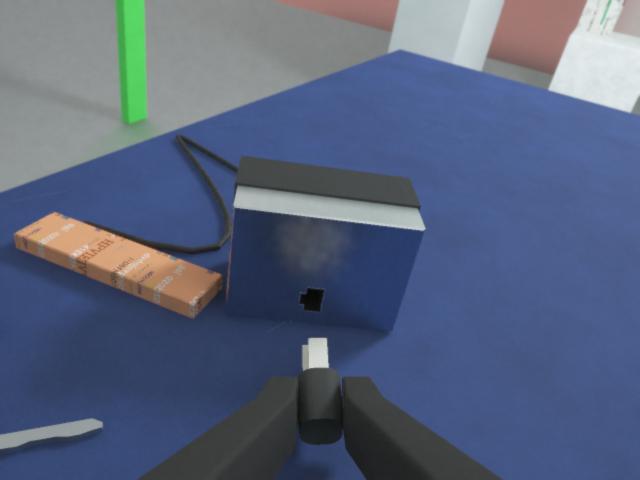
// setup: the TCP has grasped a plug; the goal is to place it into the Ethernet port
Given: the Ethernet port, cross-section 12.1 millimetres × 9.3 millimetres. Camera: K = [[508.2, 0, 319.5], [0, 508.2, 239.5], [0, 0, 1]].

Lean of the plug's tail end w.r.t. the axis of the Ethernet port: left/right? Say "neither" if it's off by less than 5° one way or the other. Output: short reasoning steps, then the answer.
Leading end at (317, 349)
30 mm back along its center line: (320, 417)
If it were straight, that would be at (320, 417)
The difference has a component of 0.0 px right
At about 3.12 px/mm, that's 0.0 / 3.12 = 0.0 mm
Its tail end leans asin(0.0 / 30) = 0° that way
Answer: neither
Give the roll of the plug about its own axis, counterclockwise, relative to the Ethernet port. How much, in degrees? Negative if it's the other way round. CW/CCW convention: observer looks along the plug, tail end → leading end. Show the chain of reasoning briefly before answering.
Across its leading end, its midline runs from (305, 349) to (329, 348)
Matched to the Ethernet port, that would run from (305, 347) to (329, 350)
So it's rolled about 9° counterclockwise
Answer: 9
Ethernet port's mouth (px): (313, 300)
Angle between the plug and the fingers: 33°
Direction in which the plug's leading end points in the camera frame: [-0.03, -0.55, 0.84]
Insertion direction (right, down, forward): [-0.03, -0.55, 0.84]
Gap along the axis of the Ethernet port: 27.9 mm
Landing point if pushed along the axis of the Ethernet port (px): (315, 300)
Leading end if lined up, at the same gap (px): (315, 348)
